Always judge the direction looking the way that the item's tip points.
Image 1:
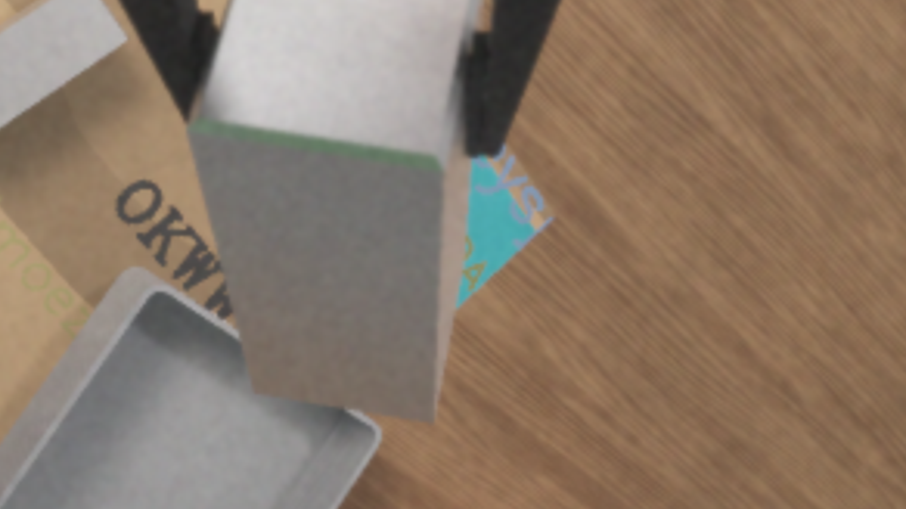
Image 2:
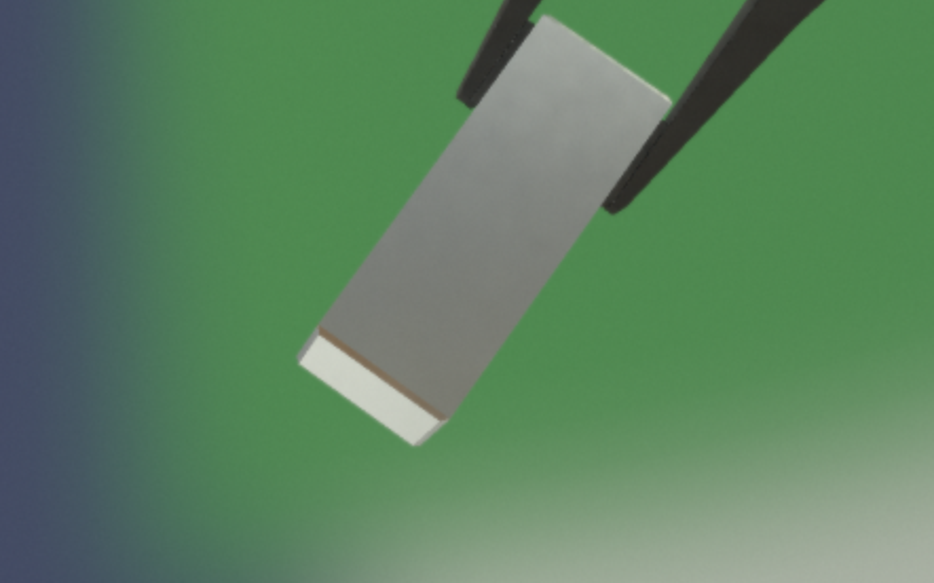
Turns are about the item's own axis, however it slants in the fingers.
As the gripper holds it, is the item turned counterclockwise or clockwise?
Clockwise
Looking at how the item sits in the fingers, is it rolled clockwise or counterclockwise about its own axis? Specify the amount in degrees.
Clockwise, 6°
